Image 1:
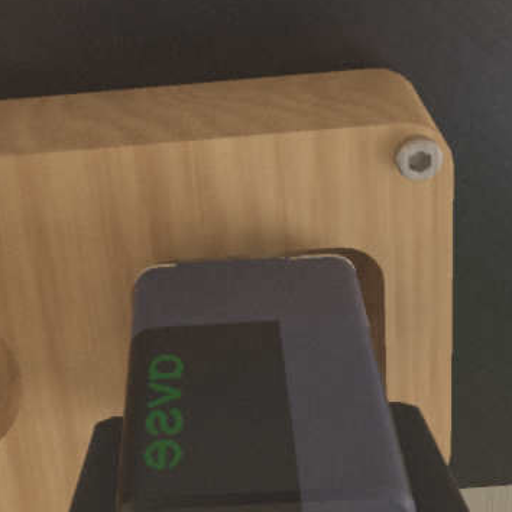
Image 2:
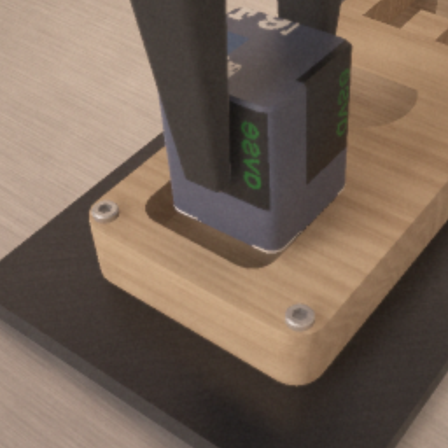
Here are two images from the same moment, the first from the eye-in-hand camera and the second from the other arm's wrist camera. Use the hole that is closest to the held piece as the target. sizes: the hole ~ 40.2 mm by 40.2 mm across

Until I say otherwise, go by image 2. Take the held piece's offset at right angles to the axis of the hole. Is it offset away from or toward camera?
Toward

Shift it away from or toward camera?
Away

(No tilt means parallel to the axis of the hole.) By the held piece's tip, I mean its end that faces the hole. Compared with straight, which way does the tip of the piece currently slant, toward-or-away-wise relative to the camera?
Toward the camera

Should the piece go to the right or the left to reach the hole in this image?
The left

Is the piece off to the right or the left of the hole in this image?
The right

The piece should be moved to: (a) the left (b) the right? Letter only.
a
